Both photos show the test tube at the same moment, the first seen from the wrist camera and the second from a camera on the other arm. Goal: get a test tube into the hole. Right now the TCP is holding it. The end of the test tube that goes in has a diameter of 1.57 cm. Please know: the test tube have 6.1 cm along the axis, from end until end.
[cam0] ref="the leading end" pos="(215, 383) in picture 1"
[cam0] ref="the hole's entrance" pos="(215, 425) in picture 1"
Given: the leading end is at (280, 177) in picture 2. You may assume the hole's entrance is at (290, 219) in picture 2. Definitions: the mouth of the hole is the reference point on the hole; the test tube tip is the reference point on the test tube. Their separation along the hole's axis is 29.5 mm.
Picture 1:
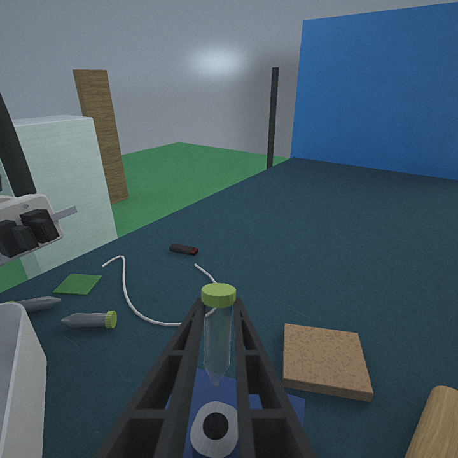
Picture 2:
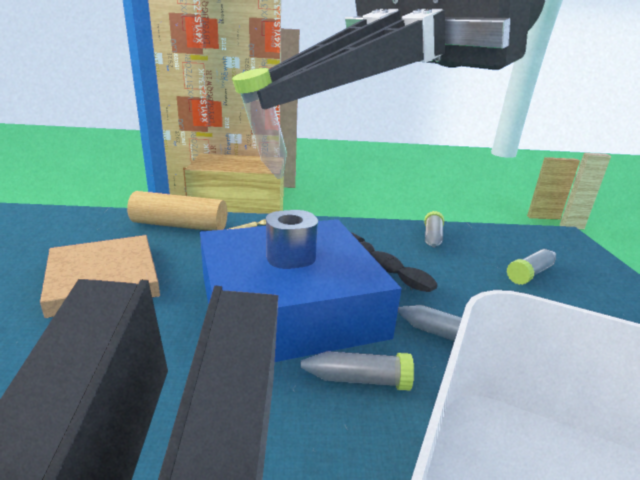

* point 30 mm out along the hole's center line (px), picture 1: (214, 396)
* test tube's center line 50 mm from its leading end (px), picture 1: (218, 307)
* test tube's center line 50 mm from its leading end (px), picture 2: (256, 95)
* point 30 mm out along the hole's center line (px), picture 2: (291, 174)
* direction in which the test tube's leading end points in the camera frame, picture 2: [0.20, 0.81, 0.55]
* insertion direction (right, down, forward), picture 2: [-0.05, 0.89, 0.44]
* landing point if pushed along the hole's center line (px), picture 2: (279, 221)
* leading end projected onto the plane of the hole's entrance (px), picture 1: (216, 412)

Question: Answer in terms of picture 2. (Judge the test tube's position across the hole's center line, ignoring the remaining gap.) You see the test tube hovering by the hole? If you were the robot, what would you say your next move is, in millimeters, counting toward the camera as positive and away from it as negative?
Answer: -3.9 mm

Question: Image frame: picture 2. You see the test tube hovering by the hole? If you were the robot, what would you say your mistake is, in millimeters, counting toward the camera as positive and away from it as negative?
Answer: +3.9 mm

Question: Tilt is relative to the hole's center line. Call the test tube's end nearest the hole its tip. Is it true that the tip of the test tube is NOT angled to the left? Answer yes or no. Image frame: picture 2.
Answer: yes

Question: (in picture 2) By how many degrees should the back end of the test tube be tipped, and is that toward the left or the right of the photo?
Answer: 15°, toward the right.

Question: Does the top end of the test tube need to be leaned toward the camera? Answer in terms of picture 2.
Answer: No

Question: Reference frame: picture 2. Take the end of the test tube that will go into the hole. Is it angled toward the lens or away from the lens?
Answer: Away from the lens

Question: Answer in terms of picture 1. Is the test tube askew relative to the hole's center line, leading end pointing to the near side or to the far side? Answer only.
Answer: near side
